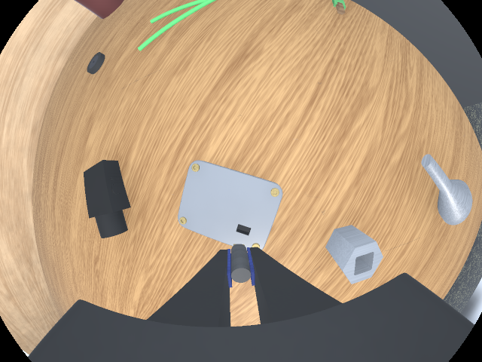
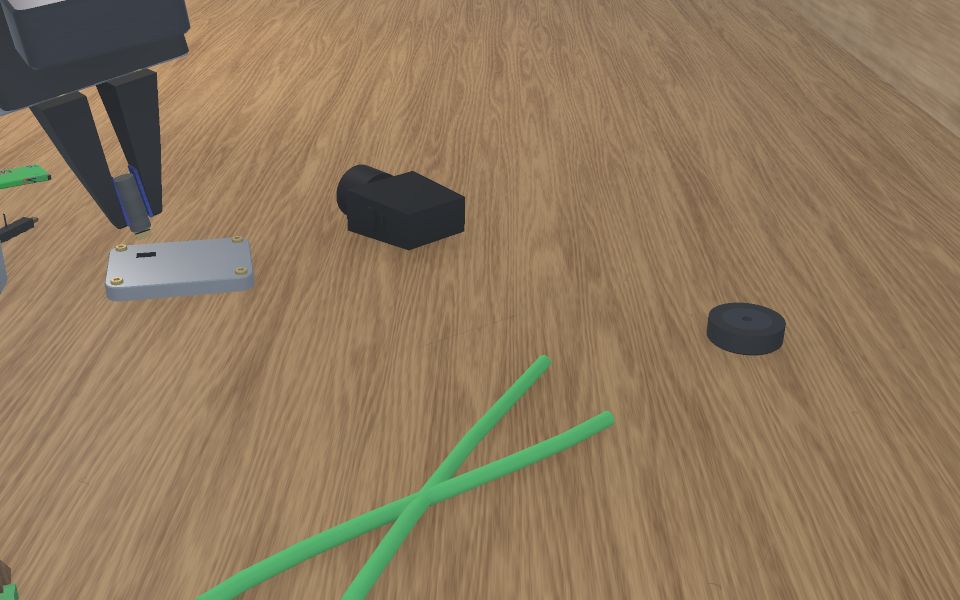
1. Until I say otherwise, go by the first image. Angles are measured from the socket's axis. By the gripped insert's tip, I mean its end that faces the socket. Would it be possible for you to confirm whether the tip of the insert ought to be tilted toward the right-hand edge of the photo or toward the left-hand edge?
It ought to be tilted toward the right-hand edge.
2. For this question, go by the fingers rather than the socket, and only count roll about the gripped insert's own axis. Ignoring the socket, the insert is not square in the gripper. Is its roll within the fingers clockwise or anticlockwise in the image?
Clockwise
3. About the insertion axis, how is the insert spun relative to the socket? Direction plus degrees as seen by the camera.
CCW 11.4°
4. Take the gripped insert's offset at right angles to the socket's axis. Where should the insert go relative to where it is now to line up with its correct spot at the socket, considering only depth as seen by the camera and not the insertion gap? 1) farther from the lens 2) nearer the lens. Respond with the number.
2
